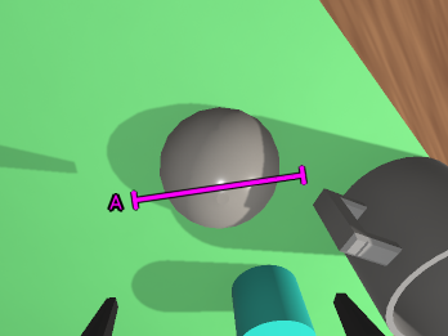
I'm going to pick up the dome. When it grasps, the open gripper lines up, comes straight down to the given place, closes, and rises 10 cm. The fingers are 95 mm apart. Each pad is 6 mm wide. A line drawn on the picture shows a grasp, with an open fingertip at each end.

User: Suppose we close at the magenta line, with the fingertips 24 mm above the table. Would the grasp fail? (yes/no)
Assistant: yes
